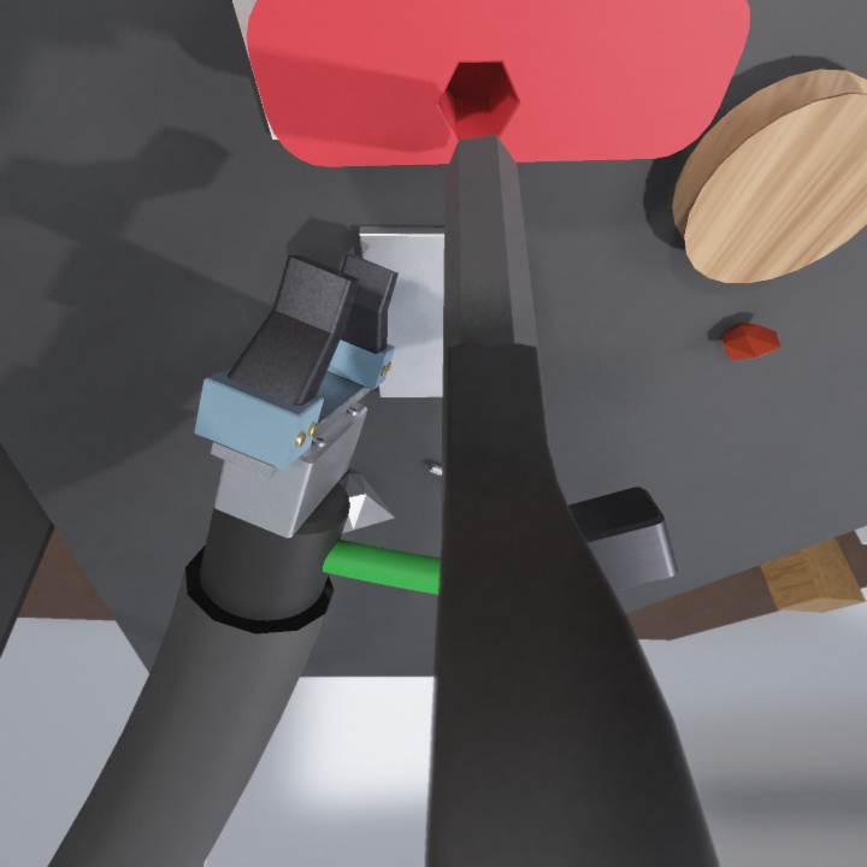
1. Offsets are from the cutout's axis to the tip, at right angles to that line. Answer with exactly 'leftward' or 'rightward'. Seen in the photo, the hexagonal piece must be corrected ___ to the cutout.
rightward
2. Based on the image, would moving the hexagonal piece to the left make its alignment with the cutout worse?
Yes
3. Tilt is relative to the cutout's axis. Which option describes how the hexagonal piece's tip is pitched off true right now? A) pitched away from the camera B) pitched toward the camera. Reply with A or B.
B
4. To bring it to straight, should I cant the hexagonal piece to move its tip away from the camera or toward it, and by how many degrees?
Tip away from the camera, 1.7°
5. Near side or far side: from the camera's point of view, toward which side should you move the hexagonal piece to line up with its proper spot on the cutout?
Near side
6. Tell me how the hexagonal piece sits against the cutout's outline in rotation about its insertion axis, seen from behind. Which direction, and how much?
Counterclockwise, 8.3 degrees
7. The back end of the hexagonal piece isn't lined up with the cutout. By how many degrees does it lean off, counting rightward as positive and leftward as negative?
-2.9°
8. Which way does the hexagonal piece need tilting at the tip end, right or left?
Left
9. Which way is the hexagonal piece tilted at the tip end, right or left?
Right
